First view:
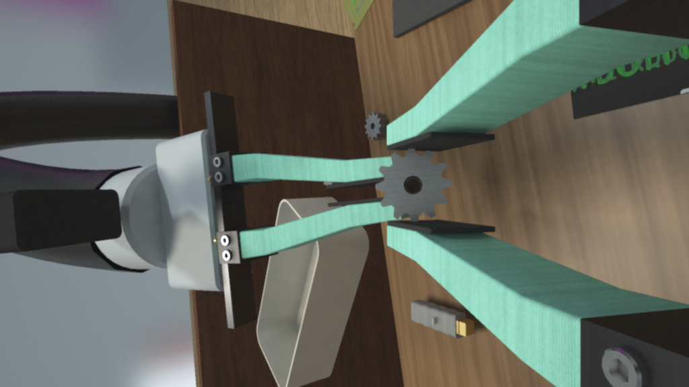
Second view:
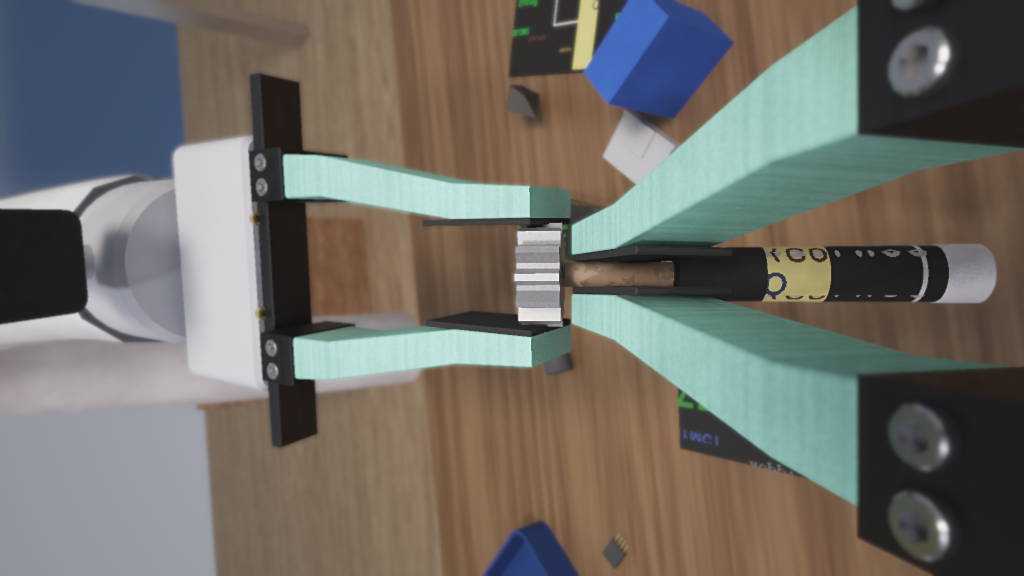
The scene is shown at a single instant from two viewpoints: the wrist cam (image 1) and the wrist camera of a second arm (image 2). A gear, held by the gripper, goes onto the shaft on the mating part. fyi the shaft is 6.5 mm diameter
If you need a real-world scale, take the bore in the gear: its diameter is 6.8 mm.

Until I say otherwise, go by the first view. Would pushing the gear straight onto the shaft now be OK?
Yes. It's lined up and straight, so push it straight on.
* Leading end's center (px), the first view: x=413, y=185
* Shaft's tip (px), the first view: x=413, y=185
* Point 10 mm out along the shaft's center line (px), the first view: x=412, y=185
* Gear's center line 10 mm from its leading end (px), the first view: x=412, y=185
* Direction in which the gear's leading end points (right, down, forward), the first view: [0.17, 0.00, 0.99]
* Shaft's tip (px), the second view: x=563, y=274
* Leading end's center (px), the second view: x=562, y=274
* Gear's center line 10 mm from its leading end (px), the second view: x=525, y=275
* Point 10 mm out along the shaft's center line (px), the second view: x=526, y=275
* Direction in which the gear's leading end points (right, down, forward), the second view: [0.99, 0.00, -0.15]
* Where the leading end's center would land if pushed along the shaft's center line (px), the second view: x=563, y=274
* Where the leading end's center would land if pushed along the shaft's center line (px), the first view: x=413, y=185
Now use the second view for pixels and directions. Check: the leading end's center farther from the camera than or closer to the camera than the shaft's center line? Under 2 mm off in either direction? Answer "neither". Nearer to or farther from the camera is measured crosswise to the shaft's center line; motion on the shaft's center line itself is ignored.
neither
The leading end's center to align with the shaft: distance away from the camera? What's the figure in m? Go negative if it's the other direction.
0.000
